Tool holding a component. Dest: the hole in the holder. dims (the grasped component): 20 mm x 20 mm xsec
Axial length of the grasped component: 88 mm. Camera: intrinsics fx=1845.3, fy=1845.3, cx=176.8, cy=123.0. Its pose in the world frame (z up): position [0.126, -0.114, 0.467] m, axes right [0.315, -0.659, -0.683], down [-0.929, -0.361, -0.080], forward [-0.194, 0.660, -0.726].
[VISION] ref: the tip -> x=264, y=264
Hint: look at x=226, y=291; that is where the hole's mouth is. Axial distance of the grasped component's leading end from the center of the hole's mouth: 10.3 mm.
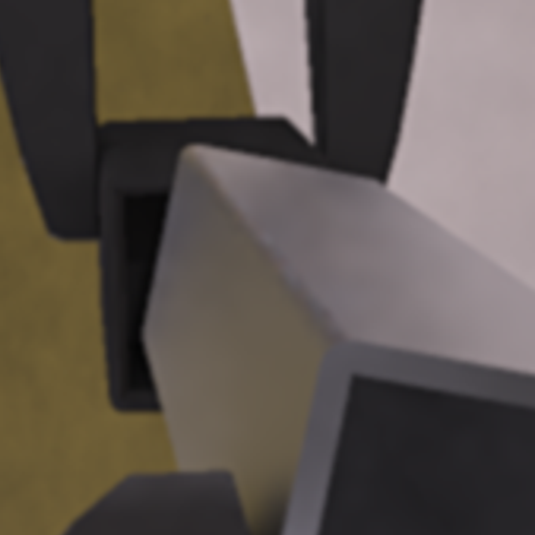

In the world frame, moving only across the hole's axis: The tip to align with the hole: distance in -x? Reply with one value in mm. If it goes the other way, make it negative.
5.5
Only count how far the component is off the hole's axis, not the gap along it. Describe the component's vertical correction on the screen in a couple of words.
Move it down
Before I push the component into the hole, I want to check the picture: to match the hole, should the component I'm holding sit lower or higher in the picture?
lower
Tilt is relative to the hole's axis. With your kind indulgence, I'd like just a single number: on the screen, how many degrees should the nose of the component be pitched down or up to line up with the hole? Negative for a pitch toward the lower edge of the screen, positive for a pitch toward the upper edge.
+2°
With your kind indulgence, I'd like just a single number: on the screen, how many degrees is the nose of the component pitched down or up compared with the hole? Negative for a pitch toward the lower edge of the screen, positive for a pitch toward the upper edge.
-2°
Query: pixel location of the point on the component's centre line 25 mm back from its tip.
x=301, y=316
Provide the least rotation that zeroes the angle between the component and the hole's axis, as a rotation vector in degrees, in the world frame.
[0, -2, -2]
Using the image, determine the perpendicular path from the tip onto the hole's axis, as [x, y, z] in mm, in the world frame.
[-5.5, 0.3, 1.1]
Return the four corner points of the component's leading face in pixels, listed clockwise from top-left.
x=182, y=142, x=387, y=182, x=344, y=385, x=140, y=347
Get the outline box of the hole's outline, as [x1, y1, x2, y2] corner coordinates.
[123, 189, 328, 393]
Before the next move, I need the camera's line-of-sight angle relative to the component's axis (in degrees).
12
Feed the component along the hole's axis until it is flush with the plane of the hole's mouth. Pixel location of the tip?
x=253, y=243
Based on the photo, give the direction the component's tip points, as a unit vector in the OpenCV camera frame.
[-0.07, -0.09, 0.99]
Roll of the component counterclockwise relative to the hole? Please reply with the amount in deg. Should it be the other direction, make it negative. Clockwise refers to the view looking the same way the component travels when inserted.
-13
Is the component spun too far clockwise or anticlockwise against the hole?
clockwise
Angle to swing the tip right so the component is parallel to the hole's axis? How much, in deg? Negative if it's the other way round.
1
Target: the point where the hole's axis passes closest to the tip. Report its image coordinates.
x=236, y=315
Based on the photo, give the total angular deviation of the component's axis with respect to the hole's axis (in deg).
2
